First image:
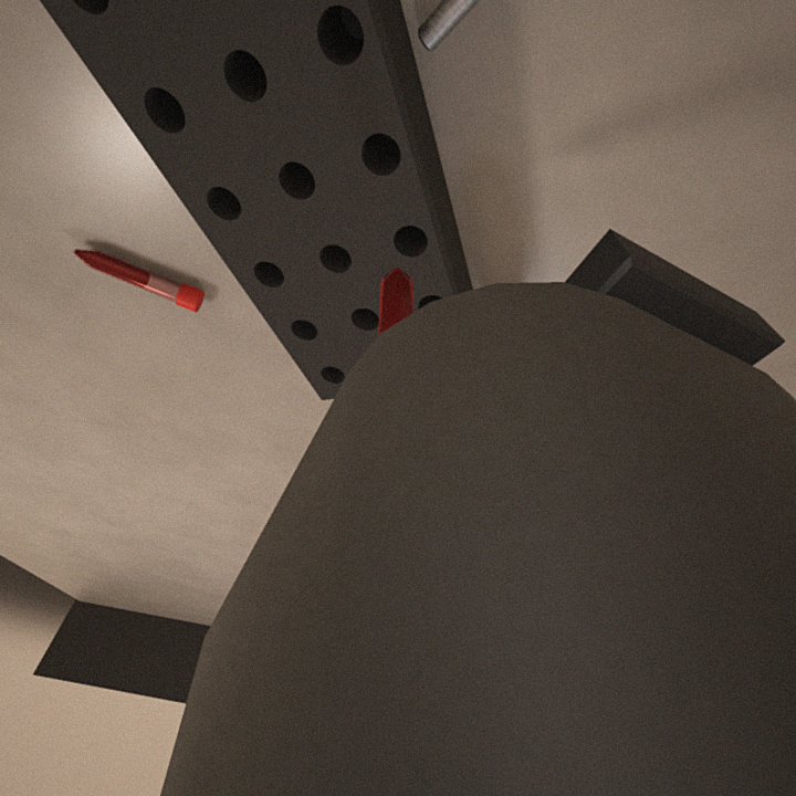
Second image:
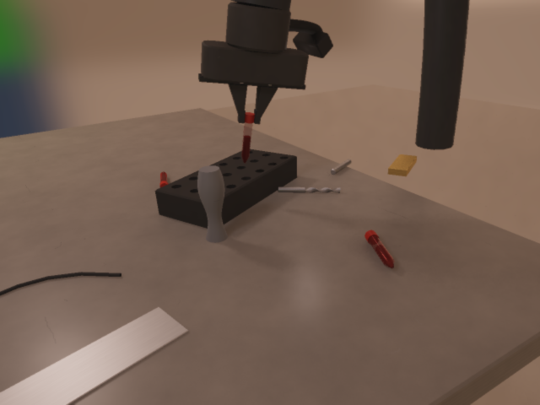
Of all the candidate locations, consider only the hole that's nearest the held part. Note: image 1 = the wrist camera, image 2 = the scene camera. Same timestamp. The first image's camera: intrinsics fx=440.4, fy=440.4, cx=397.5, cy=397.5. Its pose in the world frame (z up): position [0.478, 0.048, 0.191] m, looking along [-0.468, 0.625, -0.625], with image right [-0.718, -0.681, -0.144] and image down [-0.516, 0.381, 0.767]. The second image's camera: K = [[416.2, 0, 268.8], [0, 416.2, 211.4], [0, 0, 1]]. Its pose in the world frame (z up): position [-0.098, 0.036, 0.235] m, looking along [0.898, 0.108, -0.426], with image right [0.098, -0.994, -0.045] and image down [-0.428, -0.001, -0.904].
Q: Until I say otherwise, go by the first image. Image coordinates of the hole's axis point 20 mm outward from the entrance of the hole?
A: [403, 271]
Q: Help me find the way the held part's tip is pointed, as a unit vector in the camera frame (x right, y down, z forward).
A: [0.00, -0.71, 0.70]
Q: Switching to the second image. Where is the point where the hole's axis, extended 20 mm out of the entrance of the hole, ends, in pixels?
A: [245, 164]
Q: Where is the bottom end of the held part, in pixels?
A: [244, 163]
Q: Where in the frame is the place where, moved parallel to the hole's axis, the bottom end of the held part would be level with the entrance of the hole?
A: [245, 177]
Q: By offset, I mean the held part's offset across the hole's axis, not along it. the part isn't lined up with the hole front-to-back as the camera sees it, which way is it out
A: back, away from the camera
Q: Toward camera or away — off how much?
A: 2 mm away from the camera.
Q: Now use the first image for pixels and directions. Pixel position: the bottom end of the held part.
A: [396, 270]
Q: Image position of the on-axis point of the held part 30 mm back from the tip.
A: [396, 319]
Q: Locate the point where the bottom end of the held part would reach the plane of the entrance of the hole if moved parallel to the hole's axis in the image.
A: [404, 239]
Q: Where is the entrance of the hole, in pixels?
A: [410, 241]
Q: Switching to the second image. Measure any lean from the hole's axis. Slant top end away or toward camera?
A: away
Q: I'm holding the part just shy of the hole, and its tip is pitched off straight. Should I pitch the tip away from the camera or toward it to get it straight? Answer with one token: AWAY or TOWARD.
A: TOWARD
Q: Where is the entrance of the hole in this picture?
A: [246, 178]
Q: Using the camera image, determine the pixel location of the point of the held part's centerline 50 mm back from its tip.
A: [248, 126]
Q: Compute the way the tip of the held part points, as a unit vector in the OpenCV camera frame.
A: [-0.12, 0.87, 0.47]
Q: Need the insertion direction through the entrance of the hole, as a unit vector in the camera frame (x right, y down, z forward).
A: [0.05, 0.90, 0.43]
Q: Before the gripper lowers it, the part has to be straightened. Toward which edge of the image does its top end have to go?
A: Left
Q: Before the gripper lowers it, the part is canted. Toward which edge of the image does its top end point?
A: Right
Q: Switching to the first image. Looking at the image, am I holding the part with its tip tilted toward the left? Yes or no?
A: Yes
